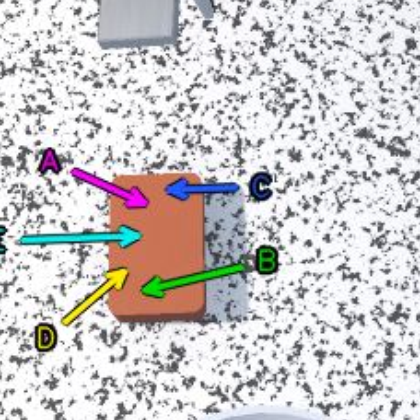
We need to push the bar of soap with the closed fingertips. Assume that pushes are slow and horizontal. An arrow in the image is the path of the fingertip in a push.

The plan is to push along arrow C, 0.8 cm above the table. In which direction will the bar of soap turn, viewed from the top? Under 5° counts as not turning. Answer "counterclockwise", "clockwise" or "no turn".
counterclockwise

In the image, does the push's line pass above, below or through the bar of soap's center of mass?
Above it

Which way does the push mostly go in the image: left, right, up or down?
left

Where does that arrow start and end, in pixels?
From (234, 187) to (169, 189)
